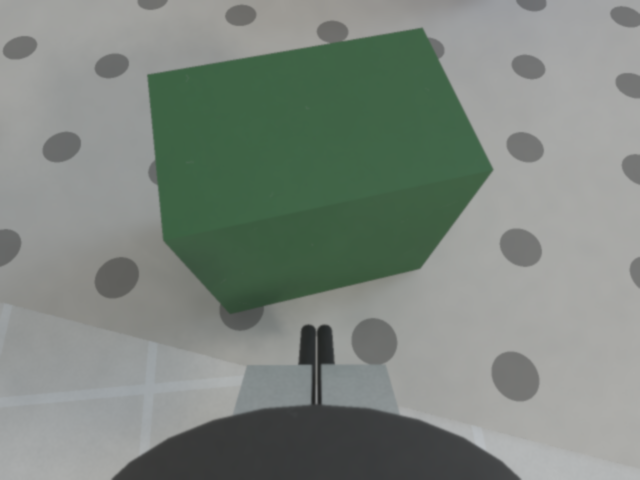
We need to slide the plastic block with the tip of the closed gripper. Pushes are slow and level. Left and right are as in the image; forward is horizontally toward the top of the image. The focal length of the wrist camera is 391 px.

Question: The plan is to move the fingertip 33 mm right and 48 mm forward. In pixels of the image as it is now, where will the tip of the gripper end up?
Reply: [414, 202]

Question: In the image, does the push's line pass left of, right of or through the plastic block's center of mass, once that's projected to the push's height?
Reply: Right of it

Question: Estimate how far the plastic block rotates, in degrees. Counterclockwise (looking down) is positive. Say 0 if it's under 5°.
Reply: 27
